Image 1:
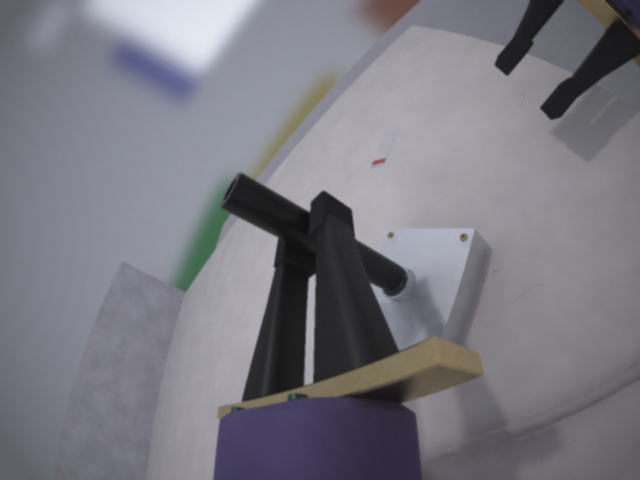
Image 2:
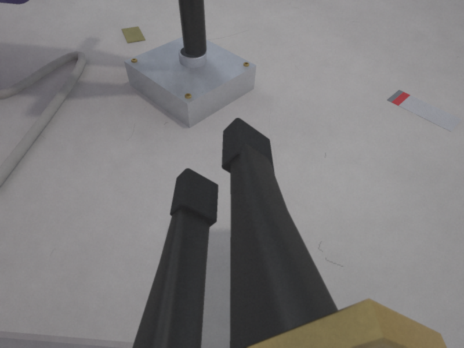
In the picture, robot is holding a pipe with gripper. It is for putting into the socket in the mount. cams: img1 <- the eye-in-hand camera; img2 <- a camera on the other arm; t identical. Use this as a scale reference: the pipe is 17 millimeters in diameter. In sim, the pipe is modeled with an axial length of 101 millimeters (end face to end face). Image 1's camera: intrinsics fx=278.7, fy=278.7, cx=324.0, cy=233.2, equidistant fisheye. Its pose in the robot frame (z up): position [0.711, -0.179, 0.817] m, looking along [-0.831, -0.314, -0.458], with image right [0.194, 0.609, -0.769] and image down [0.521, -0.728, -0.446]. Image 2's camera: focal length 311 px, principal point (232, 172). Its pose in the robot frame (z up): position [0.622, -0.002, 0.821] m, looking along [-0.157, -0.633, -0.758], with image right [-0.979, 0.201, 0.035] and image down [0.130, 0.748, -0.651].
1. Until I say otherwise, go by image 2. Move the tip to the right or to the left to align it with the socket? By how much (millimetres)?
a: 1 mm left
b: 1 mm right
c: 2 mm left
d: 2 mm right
c
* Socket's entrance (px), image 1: (394, 281)
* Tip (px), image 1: (391, 277)
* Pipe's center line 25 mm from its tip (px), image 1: (361, 261)
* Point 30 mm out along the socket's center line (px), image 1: (357, 260)
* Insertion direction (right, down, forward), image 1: [0.77, 0.45, 0.46]
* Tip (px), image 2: (195, 49)
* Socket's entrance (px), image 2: (192, 51)
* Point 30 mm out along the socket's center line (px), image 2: (189, 9)
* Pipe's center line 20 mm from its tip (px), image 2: (193, 22)
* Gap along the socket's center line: 1 mm
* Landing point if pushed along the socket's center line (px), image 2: (195, 51)
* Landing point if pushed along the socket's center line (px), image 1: (393, 278)
